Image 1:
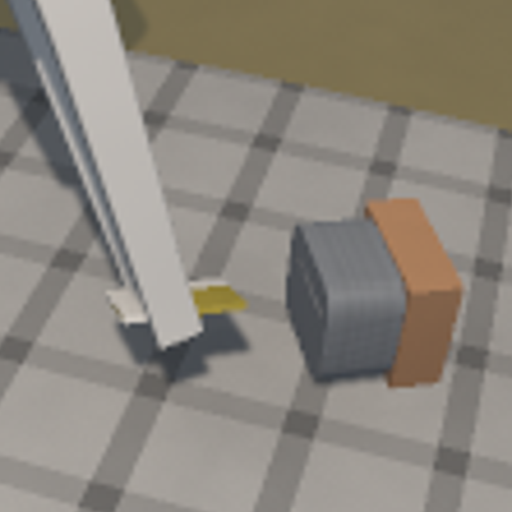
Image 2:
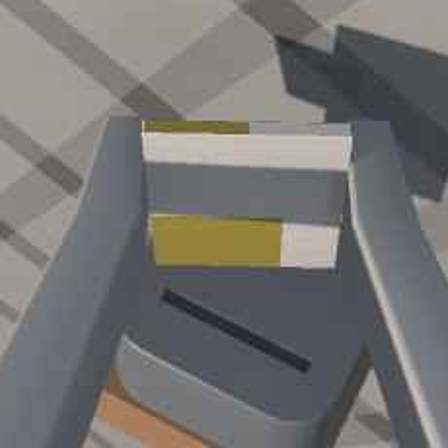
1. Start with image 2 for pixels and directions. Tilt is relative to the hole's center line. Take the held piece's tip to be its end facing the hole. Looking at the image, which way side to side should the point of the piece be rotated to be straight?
Left
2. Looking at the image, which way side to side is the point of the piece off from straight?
Right
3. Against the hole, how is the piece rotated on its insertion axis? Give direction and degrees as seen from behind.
Anticlockwise 26.0°
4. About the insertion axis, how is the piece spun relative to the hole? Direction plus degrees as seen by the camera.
CCW 26.0°
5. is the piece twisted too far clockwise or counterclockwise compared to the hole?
counterclockwise
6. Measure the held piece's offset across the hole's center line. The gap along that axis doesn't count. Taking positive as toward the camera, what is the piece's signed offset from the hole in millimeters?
-1.1 mm
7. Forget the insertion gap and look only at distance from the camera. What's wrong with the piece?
Too far from the camera.
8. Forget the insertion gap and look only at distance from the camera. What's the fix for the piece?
Move it toward the camera.
